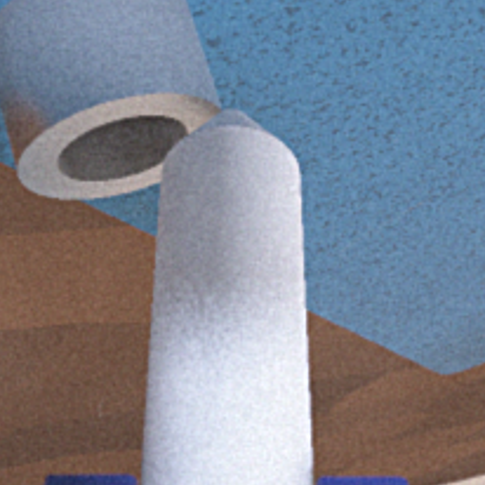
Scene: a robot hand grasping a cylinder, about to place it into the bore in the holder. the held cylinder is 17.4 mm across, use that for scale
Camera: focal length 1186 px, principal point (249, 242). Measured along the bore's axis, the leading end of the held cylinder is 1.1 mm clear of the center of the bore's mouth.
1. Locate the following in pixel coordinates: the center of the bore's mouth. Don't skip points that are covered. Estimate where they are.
(123, 149)

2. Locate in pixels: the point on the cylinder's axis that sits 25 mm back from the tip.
(229, 264)

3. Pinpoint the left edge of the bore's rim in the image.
(58, 169)

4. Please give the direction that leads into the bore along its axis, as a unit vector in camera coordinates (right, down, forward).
[-0.29, -0.90, 0.33]

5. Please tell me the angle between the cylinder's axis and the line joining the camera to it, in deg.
43

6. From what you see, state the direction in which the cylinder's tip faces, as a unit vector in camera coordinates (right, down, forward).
[0.00, -0.75, 0.66]

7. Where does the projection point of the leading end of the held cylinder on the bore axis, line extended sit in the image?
(125, 156)

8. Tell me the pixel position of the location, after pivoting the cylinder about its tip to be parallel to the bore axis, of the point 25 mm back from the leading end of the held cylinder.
(288, 293)

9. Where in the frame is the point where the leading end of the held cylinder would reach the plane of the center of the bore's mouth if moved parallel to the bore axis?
(228, 113)

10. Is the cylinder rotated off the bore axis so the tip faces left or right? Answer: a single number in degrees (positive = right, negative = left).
14

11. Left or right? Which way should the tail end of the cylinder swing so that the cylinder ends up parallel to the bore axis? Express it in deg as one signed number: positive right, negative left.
14

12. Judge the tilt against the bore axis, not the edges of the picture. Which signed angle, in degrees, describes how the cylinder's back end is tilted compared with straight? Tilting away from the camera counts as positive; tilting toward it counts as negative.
-23°

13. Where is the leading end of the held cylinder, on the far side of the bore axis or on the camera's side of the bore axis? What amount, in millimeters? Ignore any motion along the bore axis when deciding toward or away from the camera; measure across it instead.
1.1 mm to the camera's side
